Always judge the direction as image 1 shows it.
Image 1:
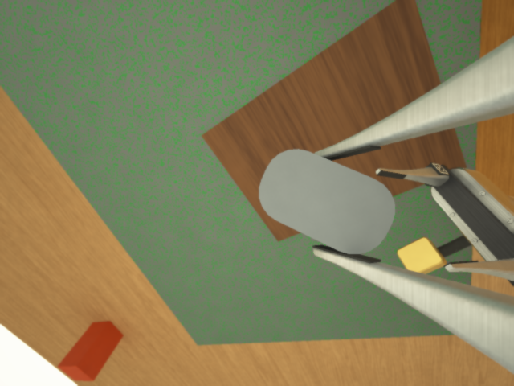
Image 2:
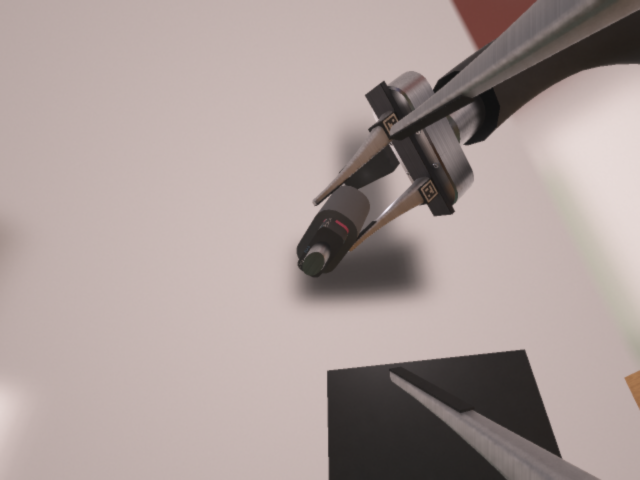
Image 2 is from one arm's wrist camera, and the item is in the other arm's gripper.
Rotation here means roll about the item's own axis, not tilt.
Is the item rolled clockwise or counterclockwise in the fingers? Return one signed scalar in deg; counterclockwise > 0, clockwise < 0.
-25
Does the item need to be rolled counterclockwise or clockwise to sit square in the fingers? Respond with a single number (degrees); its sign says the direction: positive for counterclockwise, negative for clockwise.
25
